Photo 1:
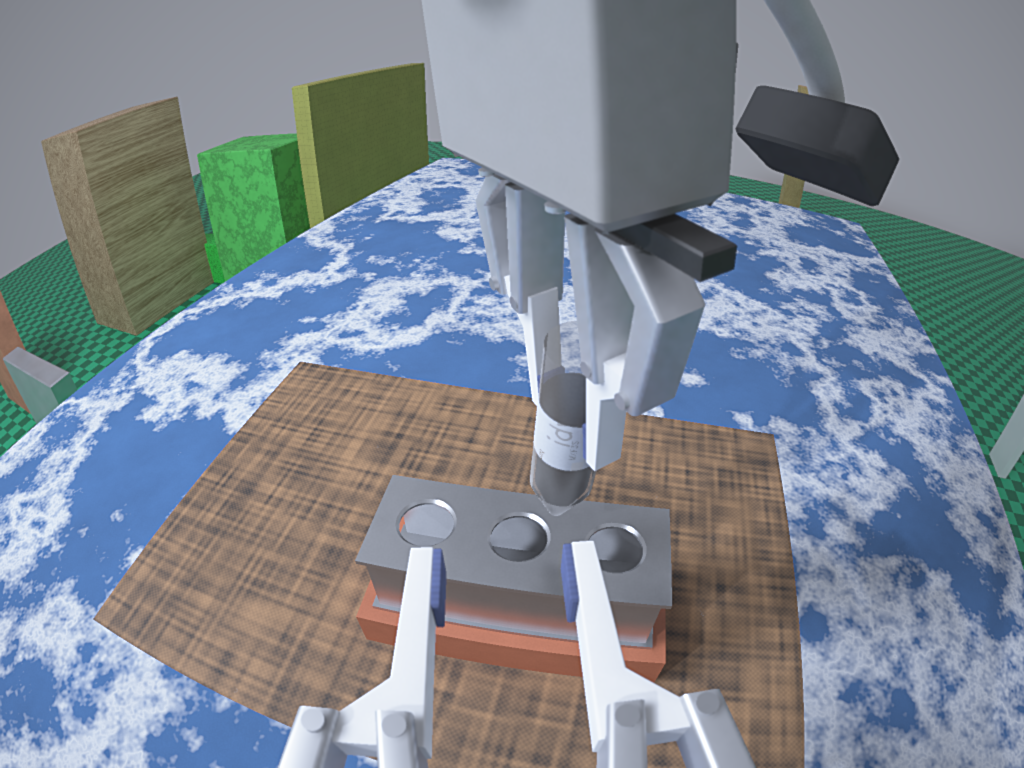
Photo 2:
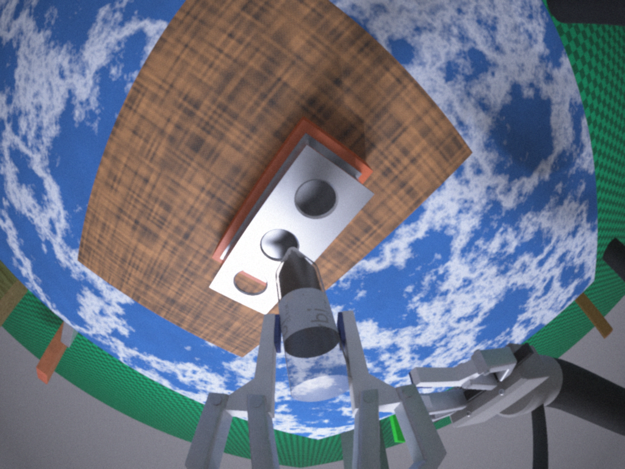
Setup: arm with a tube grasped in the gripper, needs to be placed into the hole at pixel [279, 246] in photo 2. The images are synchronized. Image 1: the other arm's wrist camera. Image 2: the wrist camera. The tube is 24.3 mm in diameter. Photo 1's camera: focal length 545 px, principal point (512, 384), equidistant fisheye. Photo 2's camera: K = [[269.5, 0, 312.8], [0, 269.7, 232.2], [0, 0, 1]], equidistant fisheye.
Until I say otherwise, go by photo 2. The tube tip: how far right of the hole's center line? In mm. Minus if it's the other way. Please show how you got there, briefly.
Tip at (292, 250), hole at (279, 246)
Gap along the axis ≈ 23.0 mm
Pushed straight in, it lands at (293, 231)
Its miss has a component of 12.4 px right
Scale that way ≈ 1.44 px/mm
Offset = 12.4 / 1.44 = 8.6 mm
Final answer: 8.6
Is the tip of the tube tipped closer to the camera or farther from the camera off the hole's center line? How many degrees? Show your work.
If it were straight, the tube would be seen about 35° from end-on
It's seen about 37° from end-on
Its rear end leans 37 - 35 = 2° farther from the camera, so its tip points closer to the camera
Final answer: closer, 2°
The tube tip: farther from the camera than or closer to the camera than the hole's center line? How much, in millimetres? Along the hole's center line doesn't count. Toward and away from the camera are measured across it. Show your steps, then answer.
Photo 2: tip at (292, 250), hole at (279, 246)
Photo 1: tip at (555, 509), hole at (519, 536)
Let g be the gap along the axis, d the offset away from photo 2's camera, and s the offset to the right in photo 2
s ≈ 8.6 mm
In photo 2 it looks 2.1 mm out along the axis: 0.56 g + 0.83 d - 0.03 s = 2.1
In photo 1 it looks 11.2 mm out along the axis: 0.6 g - 0.29 d - 0.74 s = 11.2
Solving: g = 23.1 mm, d = -12.8 mm
Final answer: closer, 12.8 mm
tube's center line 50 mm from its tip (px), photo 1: (570, 432)
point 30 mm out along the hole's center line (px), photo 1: (519, 492)
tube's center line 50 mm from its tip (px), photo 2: (305, 314)
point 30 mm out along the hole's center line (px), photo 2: (276, 273)
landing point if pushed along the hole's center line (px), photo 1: (552, 542)
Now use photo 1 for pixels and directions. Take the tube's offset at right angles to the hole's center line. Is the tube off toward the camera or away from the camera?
toward the camera
